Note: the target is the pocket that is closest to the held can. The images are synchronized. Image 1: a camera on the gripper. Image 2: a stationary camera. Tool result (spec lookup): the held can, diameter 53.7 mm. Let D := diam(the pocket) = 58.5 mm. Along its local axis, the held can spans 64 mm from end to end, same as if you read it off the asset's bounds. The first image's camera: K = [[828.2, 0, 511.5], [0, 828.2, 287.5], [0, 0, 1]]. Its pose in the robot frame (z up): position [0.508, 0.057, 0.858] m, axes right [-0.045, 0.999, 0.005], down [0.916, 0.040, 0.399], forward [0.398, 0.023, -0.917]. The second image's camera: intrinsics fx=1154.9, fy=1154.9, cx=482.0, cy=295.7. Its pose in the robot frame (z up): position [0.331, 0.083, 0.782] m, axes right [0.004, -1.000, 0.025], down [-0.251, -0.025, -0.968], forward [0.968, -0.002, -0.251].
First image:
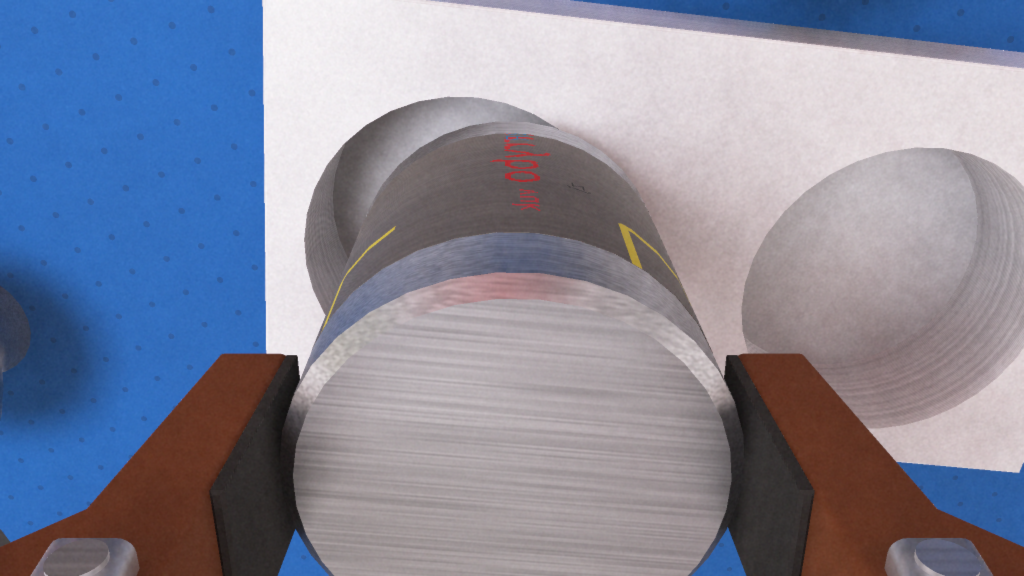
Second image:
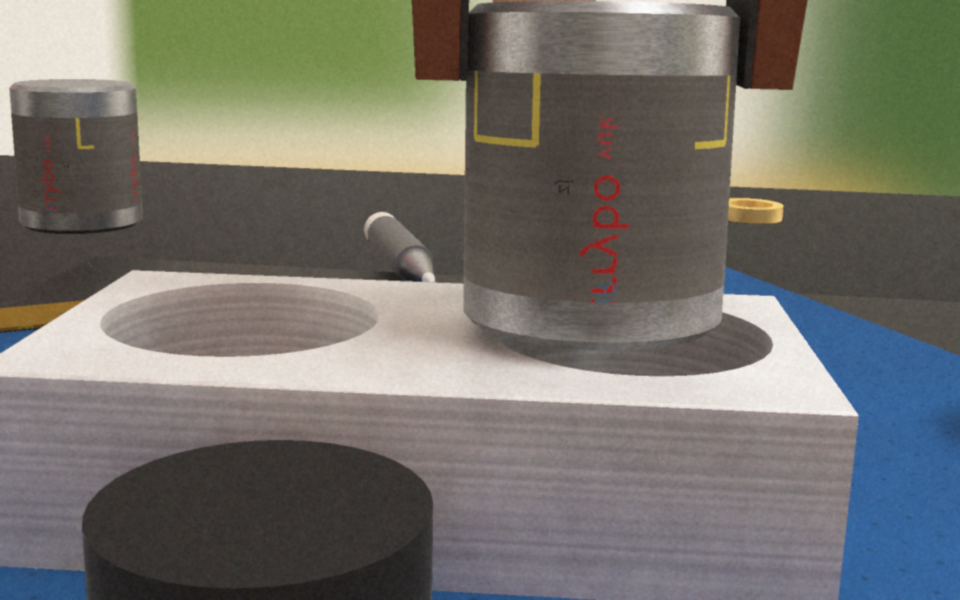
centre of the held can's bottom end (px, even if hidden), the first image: (508,262)
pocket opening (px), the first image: (462,255)
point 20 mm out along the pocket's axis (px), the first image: (456,299)
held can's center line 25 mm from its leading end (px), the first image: (509,328)
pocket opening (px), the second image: (630,332)
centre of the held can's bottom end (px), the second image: (590,319)
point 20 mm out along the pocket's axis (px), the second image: (636,238)
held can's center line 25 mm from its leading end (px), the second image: (595,201)
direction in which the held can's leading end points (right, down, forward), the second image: [-0.02, 0.98, 0.21]
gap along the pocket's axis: 2 mm
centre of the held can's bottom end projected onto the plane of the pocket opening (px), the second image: (590,330)
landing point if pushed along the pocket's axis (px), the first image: (508,258)
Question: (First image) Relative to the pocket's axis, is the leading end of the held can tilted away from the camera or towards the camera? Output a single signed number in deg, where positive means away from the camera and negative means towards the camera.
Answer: -2.5
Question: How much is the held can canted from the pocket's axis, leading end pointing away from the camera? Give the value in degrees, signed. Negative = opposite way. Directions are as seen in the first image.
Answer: -2.5
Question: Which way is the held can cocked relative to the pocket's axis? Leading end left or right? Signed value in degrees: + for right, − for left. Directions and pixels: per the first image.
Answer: -0.6
